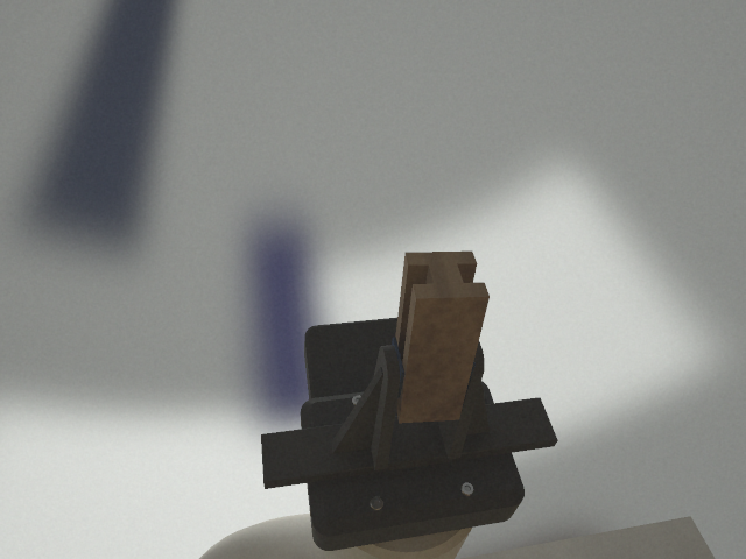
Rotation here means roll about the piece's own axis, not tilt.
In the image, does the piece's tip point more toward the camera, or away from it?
toward
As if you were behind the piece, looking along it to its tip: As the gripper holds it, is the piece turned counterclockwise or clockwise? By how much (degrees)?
5 degrees counterclockwise
